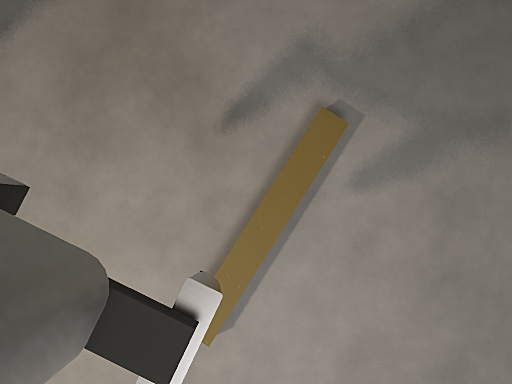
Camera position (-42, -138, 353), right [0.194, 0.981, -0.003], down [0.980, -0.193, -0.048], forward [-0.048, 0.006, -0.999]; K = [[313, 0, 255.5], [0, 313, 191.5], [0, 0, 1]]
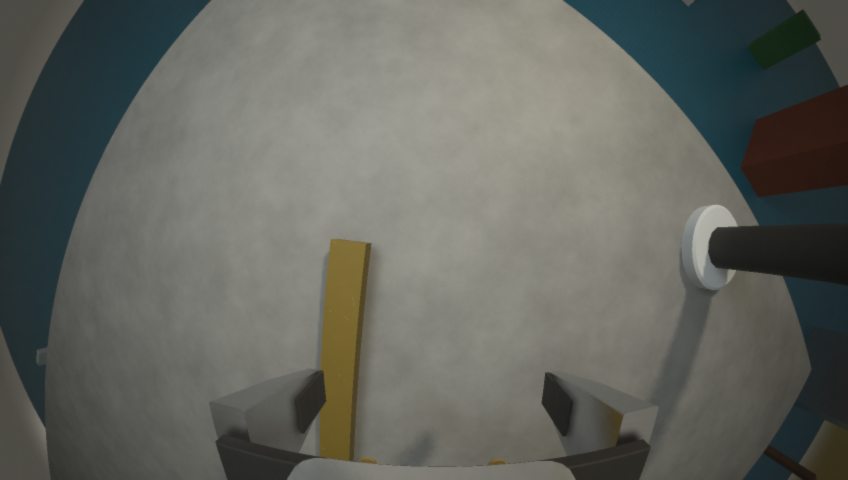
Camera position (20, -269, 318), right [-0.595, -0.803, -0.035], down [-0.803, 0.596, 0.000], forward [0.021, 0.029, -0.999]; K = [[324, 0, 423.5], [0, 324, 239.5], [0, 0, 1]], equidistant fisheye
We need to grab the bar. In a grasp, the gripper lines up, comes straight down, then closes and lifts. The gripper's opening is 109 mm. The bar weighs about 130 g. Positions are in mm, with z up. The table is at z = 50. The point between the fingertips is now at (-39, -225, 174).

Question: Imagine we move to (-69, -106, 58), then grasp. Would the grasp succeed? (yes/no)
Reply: yes

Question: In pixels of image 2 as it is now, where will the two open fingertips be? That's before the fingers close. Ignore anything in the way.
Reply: (296, 414) and (408, 426)
